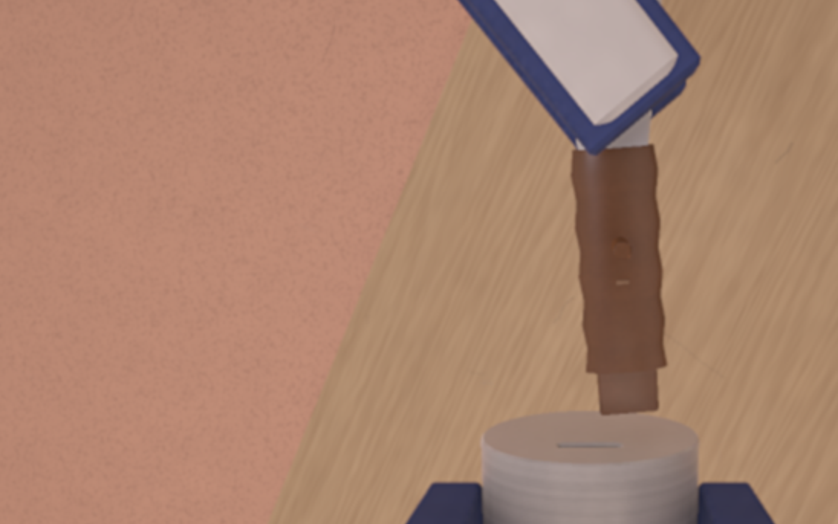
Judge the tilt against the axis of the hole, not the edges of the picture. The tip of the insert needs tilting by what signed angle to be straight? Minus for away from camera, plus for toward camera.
+7°

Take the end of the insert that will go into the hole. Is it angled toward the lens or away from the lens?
Away from the lens

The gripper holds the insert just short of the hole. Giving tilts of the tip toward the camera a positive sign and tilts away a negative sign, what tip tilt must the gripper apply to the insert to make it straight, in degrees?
+7°

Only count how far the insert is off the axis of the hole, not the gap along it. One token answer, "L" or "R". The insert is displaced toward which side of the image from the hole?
R

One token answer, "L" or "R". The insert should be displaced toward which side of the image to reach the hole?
L

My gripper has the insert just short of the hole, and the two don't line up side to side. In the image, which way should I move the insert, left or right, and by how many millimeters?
Left, 5.0 mm

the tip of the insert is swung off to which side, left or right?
right

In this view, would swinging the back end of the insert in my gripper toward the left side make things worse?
Yes
